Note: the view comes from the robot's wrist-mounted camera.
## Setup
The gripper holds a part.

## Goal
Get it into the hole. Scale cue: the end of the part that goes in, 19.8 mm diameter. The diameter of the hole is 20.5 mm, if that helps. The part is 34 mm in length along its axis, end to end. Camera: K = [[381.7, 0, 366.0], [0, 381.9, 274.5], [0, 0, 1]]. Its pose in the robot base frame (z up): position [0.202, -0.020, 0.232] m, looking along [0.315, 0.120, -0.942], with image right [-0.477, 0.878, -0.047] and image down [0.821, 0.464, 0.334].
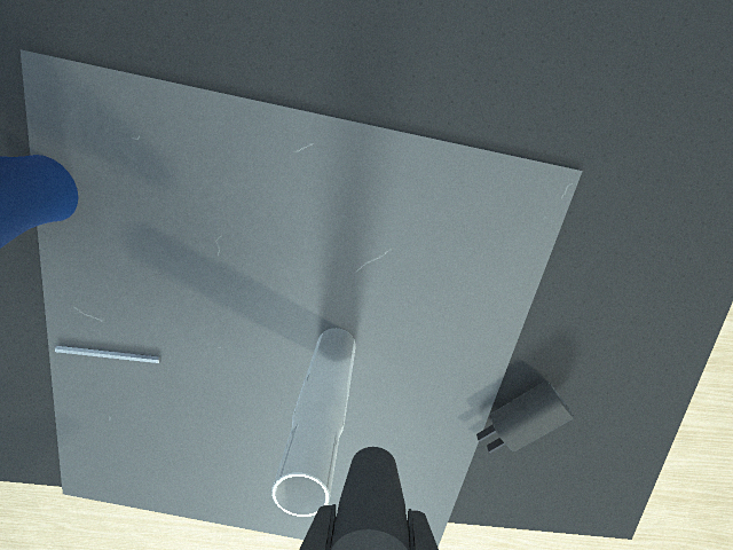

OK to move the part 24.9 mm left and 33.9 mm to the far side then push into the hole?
No. Tilt the part's back end 5° to the far side, pivoting on its leading end. Then make that move, and guide it straight in.

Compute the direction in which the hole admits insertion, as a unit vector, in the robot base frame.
[0.00, 0.00, -1.00]

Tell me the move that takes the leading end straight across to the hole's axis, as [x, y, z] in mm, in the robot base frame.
[40.4, -11.5, 0.0]

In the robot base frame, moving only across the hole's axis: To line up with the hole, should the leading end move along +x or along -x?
+x

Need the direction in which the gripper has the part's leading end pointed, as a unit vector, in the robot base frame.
[0.08, 0.04, -1.00]

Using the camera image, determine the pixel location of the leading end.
[373, 465]

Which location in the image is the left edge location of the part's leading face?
[351, 462]

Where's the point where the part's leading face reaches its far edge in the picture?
[370, 484]

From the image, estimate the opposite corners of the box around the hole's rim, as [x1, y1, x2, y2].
[275, 476, 325, 514]

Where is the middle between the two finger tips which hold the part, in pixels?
[371, 515]

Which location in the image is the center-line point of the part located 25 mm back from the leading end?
[371, 532]

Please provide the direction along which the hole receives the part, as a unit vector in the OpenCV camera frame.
[0.05, -0.33, 0.94]

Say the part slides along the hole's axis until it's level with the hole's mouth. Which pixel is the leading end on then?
[374, 438]

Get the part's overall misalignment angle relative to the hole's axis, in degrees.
5°
